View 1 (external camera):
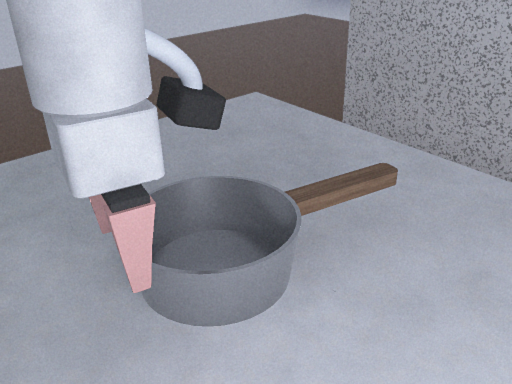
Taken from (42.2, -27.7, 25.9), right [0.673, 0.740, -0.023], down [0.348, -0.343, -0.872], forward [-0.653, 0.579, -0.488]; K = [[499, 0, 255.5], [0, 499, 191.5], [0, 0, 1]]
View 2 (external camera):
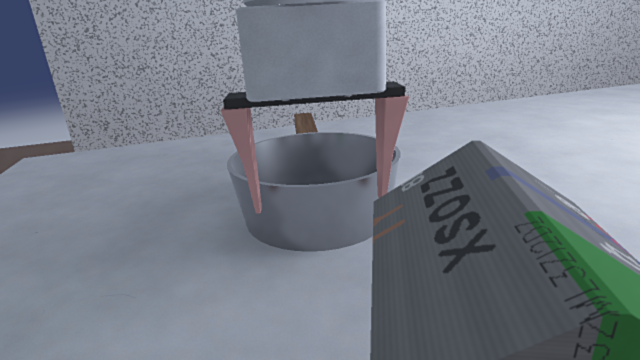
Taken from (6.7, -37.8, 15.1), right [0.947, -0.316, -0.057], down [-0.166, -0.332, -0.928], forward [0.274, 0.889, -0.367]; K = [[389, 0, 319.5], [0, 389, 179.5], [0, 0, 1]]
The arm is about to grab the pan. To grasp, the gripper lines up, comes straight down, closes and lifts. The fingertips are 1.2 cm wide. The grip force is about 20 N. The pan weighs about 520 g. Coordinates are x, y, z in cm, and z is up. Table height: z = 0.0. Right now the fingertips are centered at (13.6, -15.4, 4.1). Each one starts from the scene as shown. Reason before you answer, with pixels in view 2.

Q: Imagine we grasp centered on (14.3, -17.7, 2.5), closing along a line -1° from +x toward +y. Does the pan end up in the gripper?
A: Open fingertips: (284, 252) and (402, 228)
Their height above the table: 2.5 cm
Way in: clear.
Between the pads: nothing. They close 1.6 cm to the side of it.
Answer: No

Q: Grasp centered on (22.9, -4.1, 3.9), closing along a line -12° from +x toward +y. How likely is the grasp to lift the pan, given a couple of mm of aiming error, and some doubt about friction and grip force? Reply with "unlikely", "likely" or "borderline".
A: Open fingertips: (334, 148) and (413, 141)
Their height above the table: 3.9 cm
Way in: a finger hits the pan at (330, 132).
Answer: unlikely

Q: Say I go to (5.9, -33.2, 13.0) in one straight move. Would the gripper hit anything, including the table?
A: Path of the gripper's tip: (320, 204) to (150, 225)
Height above the table: 4.1 cm to 13.0 cm
After 14.3 cm, a finger hits the carton at (413, 178).
Answer: Yes.

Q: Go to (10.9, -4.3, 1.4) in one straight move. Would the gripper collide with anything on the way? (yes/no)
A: Path of the gripper's tip: (320, 204) to (256, 189)
Height above the table: 4.1 cm to 1.4 cm
After 0.4 cm, a finger hits the pan at (372, 175).
Answer: yes
